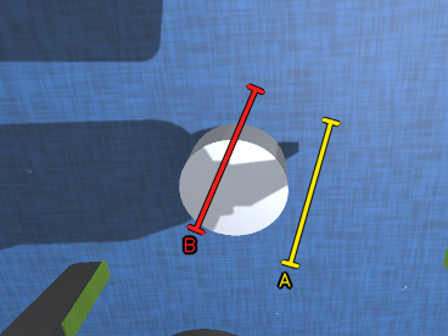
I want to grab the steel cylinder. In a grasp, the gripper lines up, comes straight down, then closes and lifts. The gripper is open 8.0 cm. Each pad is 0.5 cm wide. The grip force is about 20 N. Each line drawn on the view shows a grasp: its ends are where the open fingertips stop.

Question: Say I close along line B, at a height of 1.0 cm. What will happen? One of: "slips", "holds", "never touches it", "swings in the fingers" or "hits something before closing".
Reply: holds
